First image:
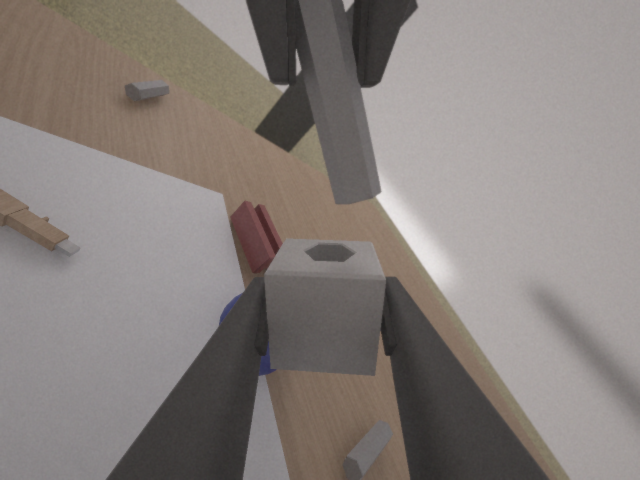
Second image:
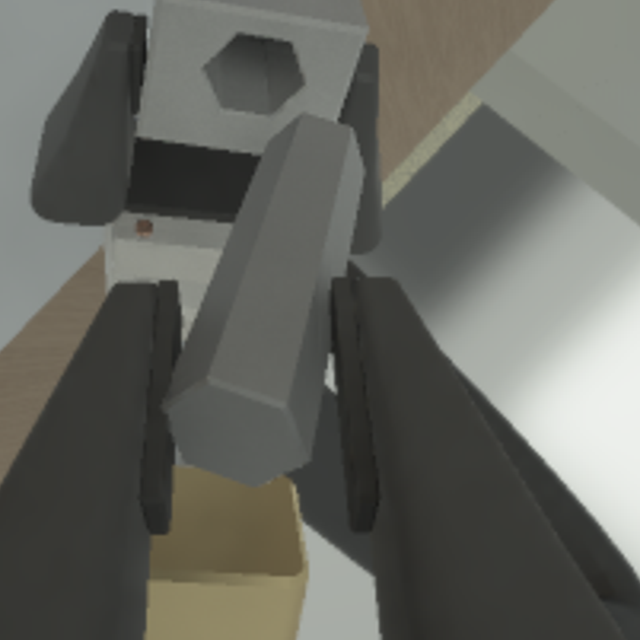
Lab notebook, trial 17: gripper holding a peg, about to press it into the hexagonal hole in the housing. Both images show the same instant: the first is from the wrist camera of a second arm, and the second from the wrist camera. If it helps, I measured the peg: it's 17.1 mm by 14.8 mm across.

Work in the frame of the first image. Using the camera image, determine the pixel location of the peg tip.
(358, 199)

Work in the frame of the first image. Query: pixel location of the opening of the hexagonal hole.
(329, 251)

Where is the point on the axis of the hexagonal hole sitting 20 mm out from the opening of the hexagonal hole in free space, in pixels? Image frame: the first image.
(331, 200)

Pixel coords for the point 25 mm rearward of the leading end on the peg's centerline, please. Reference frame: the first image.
(342, 126)

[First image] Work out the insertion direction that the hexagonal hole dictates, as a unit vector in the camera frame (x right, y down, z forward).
[-0.02, 0.95, 0.33]

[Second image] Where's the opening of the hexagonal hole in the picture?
(255, 78)

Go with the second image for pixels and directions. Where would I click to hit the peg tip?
(316, 154)

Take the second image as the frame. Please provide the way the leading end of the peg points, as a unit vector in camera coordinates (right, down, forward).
[0.24, -0.49, 0.84]

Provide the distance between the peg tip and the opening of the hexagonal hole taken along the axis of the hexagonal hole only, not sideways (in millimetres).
20.8

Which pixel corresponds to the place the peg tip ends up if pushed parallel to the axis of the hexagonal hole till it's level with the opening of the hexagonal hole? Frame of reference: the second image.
(305, 86)

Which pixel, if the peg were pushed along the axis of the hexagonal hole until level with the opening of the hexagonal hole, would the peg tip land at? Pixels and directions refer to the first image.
(355, 252)

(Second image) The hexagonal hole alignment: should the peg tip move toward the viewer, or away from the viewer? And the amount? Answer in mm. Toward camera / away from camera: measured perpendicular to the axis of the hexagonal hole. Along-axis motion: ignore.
3.3 mm toward

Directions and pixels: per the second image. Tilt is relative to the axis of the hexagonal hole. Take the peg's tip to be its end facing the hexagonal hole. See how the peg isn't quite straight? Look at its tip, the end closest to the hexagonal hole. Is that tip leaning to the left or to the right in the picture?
Right

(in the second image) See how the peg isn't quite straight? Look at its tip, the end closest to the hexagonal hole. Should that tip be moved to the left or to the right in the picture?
Left

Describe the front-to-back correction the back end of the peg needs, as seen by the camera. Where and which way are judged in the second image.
Leaning away from the camera

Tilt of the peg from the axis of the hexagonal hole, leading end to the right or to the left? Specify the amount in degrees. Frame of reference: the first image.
16° right

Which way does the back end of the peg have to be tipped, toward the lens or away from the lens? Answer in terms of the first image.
Toward the lens
